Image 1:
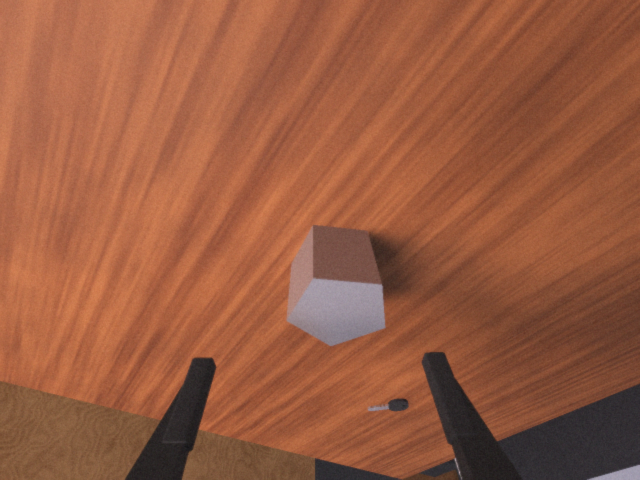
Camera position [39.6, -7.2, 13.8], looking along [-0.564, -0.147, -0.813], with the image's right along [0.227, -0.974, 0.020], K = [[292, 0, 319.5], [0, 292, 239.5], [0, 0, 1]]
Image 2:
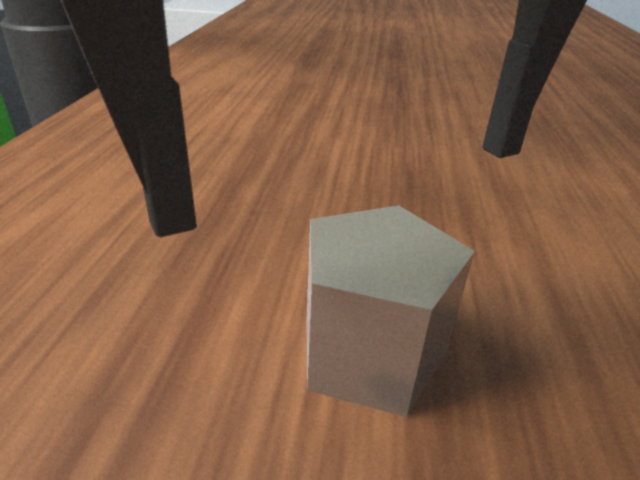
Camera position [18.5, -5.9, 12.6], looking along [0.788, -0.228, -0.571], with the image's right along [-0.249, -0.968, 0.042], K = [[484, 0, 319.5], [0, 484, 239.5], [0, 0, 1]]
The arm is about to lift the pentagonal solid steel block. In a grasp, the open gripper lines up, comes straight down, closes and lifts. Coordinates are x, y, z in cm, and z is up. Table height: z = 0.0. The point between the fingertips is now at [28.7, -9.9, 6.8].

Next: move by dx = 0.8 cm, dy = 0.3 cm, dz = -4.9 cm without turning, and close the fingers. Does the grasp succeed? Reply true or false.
true

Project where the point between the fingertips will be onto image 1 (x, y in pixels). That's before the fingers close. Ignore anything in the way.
[315, 267]
